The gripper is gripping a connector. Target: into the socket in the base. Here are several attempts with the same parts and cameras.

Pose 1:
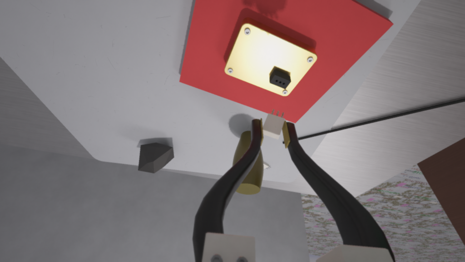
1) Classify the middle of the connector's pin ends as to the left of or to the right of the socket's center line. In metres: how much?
0.003 m left

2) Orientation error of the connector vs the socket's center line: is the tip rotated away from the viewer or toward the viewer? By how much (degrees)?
8° away

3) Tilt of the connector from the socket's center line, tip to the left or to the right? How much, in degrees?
15° right

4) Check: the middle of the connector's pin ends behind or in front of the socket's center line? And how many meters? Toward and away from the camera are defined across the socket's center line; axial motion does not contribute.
0.009 m in front
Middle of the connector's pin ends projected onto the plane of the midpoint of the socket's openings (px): (275, 73)

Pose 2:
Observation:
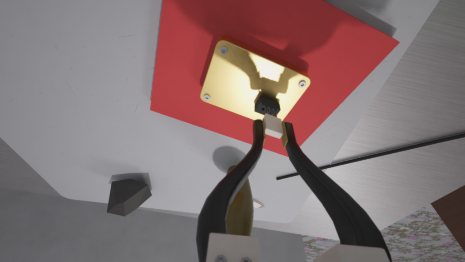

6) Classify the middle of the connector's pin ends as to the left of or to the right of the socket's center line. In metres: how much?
0.003 m right

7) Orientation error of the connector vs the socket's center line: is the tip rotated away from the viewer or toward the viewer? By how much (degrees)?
3° away

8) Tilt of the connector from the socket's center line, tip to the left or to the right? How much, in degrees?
1° right

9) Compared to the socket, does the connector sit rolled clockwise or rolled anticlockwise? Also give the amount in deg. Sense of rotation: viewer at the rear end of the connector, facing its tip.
3° anticlockwise
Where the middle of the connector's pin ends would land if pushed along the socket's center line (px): (271, 110)

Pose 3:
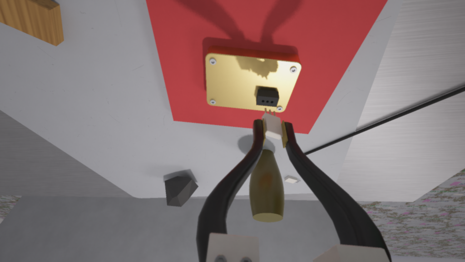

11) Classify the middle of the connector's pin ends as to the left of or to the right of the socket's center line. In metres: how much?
0.001 m right

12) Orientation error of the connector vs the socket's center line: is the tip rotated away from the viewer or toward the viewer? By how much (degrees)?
1° away

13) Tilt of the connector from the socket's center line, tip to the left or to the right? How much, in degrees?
2° left

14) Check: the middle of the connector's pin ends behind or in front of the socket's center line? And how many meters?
0.005 m in front
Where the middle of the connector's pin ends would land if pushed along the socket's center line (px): (268, 96)

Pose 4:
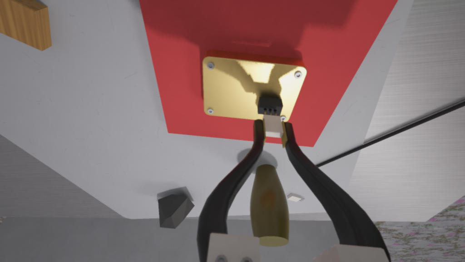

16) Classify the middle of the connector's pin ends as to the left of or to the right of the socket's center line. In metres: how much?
0.000 m

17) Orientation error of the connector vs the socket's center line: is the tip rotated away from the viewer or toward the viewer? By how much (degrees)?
0°

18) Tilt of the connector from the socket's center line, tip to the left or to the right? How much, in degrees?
0°

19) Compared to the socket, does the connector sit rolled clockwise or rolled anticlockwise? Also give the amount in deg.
0°

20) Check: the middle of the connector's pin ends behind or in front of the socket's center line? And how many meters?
0.000 m
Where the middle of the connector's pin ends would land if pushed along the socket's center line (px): (270, 110)

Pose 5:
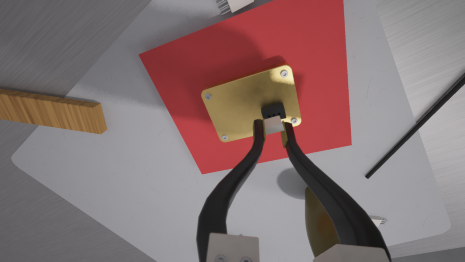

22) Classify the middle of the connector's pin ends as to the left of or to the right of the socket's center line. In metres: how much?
0.003 m left

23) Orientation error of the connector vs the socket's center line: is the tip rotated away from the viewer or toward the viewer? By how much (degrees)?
7° away

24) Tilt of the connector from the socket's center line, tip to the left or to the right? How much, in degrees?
2° left

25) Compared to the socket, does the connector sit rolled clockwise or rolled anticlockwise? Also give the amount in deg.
0°

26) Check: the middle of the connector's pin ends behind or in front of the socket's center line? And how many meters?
0.000 m
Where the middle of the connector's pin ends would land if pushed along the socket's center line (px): (270, 116)

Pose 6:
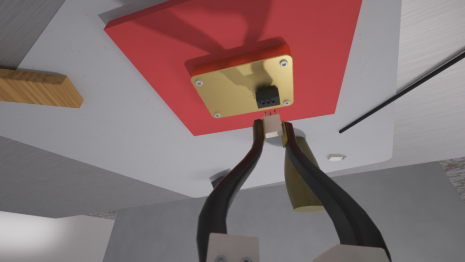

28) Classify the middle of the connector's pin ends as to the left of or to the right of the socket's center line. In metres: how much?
0.000 m

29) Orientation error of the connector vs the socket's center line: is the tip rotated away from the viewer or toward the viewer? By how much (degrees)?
14° away

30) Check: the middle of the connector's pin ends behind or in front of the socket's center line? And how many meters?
0.002 m behind
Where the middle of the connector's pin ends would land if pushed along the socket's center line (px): (269, 104)

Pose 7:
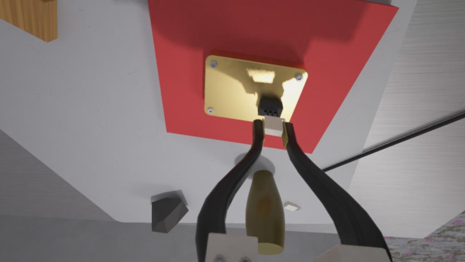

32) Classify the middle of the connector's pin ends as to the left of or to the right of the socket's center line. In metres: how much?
0.001 m right

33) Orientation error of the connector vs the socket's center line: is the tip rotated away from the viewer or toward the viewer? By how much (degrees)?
8° away

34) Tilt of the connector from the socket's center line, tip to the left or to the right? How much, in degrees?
2° right

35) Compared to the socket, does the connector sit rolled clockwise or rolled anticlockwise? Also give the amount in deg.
2° anticlockwise

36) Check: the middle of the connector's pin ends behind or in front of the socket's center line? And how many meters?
0.002 m behind
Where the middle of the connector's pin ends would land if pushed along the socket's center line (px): (272, 113)

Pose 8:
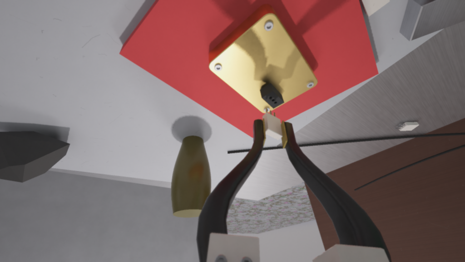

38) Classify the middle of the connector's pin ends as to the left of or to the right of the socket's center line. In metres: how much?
0.004 m left

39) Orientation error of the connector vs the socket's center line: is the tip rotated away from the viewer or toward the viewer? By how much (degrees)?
12° away

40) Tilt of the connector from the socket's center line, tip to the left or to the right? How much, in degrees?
4° right

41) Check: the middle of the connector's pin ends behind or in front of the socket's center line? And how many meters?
0.001 m behind
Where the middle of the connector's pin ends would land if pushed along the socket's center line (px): (268, 103)
